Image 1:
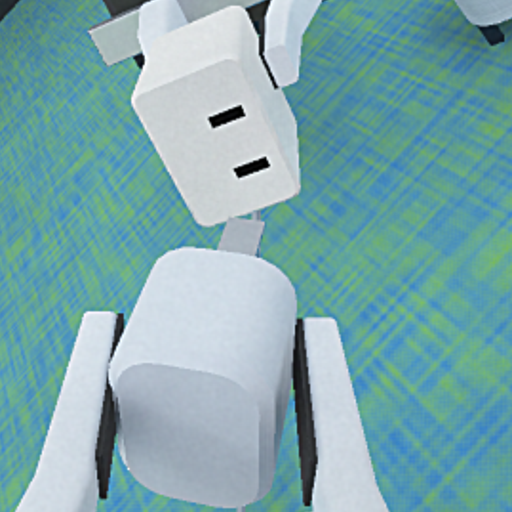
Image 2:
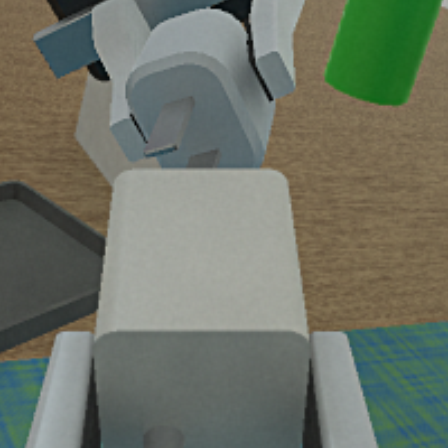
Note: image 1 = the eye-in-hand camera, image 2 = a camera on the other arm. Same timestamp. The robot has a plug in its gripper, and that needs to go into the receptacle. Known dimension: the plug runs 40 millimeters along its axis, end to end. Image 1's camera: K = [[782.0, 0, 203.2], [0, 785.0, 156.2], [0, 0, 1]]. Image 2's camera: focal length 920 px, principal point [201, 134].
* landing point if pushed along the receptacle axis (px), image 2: [171, 296]
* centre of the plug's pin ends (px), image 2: [174, 180]
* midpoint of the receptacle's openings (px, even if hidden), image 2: [170, 266]
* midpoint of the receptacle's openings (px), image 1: [239, 142]
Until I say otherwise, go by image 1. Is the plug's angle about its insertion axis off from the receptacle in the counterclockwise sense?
No.
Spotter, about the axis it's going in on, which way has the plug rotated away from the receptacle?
Clockwise
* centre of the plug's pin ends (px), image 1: [247, 250]
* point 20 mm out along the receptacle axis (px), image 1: [235, 192]
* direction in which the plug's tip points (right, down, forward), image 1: [0.24, -0.54, 0.81]
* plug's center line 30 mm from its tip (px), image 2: [204, 96]
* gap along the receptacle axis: 30.0 mm
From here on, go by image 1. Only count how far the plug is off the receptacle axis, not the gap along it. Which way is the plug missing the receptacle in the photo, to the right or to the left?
It's missing it to the right.
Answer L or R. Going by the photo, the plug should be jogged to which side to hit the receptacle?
L
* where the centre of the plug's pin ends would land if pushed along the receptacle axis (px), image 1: [251, 166]
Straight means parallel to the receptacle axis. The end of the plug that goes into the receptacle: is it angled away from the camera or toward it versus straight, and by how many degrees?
Toward the camera, 5°
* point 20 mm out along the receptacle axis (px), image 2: [173, 186]
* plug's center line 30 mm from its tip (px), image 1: [206, 382]
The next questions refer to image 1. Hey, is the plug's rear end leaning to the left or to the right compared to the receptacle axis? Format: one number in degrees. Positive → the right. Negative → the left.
-9
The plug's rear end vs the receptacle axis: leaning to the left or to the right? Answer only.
left
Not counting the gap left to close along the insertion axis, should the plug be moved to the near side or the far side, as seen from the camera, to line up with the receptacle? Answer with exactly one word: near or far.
near
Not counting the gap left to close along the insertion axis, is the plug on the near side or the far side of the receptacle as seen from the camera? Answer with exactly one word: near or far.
far
